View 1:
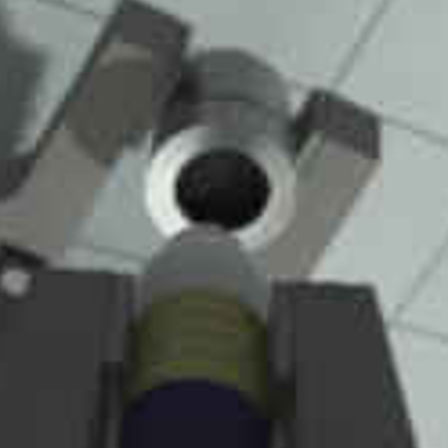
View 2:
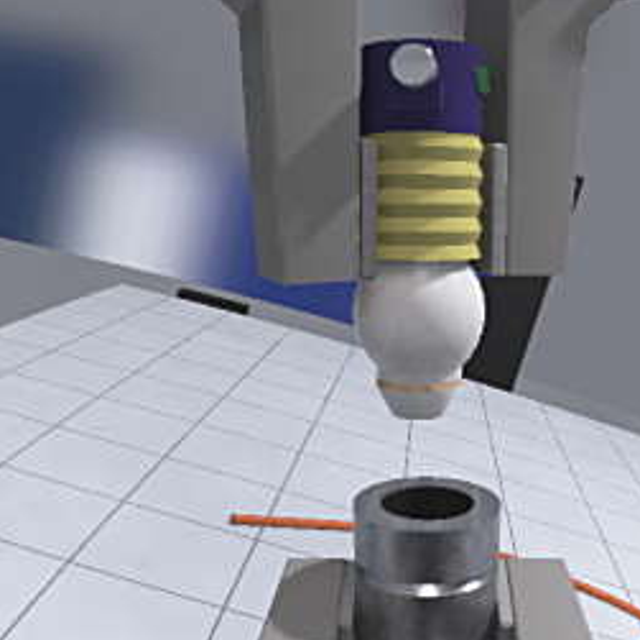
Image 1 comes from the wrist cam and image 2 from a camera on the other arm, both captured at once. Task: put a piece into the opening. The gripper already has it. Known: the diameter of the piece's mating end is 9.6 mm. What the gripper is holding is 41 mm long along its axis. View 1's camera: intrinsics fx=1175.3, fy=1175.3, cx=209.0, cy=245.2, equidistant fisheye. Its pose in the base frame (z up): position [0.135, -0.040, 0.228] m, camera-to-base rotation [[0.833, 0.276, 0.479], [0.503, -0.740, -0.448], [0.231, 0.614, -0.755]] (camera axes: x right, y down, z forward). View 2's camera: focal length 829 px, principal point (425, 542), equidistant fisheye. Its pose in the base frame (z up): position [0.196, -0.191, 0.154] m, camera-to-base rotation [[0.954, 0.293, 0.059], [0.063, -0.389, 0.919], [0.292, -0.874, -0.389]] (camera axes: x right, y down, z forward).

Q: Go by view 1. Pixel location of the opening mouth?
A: (221, 191)
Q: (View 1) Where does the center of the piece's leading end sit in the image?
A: (205, 247)
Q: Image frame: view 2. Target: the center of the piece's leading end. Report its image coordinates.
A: (418, 413)
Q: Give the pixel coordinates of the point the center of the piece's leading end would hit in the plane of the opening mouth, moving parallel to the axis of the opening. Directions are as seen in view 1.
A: (207, 195)
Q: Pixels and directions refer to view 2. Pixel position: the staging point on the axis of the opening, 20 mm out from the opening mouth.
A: (429, 337)
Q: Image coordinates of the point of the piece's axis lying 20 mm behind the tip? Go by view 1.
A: (199, 358)
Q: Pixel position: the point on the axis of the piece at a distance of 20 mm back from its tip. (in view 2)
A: (419, 237)
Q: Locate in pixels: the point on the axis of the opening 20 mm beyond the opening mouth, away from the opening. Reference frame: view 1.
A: (218, 286)
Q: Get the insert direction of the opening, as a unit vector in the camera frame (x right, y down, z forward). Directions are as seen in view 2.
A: [-0.01, 0.91, 0.41]
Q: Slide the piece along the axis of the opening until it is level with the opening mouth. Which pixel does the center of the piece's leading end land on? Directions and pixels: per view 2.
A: (417, 505)
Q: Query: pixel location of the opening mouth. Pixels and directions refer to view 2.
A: (427, 501)
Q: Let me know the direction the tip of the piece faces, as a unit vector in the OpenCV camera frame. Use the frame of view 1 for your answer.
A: [0.03, -0.53, 0.85]
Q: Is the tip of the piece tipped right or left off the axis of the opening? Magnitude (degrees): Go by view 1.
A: 0.0 deg
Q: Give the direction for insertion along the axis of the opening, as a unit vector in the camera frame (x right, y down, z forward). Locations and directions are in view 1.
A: [0.03, -0.53, 0.85]
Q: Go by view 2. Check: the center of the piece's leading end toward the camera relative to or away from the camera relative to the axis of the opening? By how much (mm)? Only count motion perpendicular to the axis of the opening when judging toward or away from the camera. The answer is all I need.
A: 1 mm toward
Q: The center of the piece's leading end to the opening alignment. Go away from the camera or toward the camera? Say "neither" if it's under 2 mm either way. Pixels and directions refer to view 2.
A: neither
